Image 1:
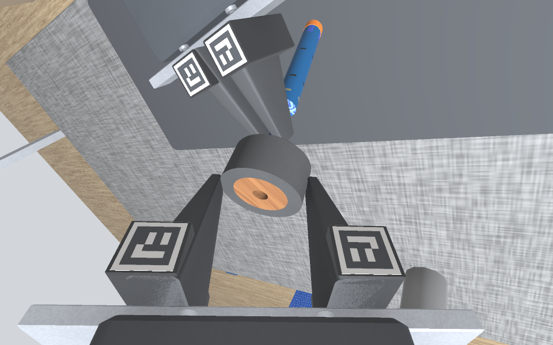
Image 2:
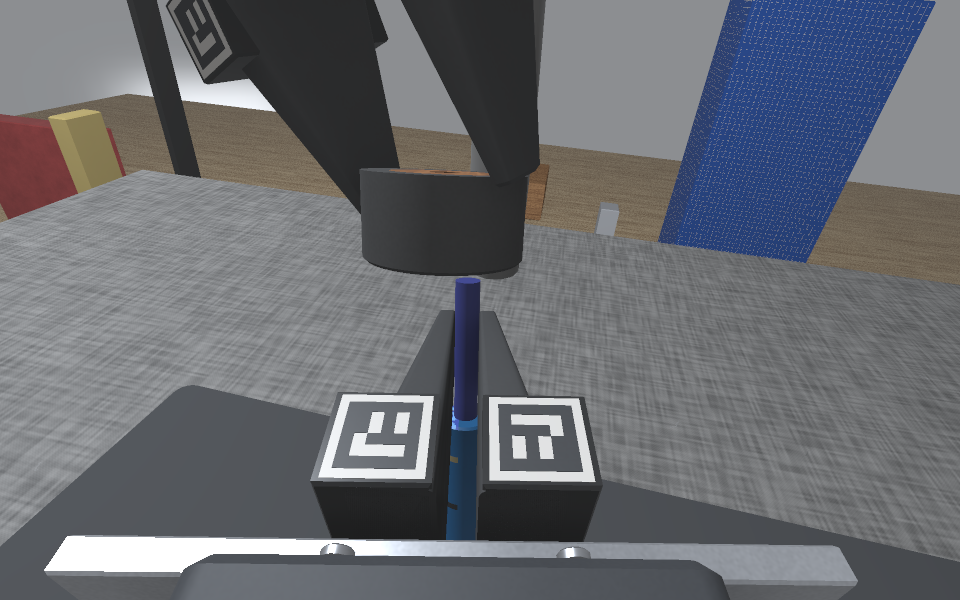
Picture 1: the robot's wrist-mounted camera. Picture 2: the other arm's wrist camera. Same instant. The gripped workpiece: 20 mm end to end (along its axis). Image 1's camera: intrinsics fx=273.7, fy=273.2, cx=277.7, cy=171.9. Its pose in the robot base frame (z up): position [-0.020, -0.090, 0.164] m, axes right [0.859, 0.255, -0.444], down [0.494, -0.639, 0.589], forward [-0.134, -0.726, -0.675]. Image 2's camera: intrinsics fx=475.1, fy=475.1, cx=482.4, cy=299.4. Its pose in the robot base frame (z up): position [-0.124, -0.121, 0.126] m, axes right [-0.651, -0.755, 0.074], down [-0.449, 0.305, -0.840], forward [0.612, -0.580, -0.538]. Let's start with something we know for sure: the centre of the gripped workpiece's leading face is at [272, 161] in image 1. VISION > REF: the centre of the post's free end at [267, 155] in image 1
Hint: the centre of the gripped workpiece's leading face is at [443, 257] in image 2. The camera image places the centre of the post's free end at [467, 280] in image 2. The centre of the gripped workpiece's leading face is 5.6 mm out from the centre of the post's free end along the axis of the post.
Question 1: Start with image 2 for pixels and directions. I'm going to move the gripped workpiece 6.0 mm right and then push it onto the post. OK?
Yes. It's already straight, so go ahead.
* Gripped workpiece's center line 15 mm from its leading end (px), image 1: [263, 186]
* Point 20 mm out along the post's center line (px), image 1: [255, 187]
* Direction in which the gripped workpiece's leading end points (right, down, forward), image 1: [0.27, -0.78, 0.57]
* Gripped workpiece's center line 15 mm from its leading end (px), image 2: [444, 194]
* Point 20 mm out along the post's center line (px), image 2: [469, 197]
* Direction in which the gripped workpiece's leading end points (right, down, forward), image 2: [-0.04, 0.96, 0.29]
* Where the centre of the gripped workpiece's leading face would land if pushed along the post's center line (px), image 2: [443, 280]
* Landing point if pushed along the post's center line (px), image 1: [275, 152]
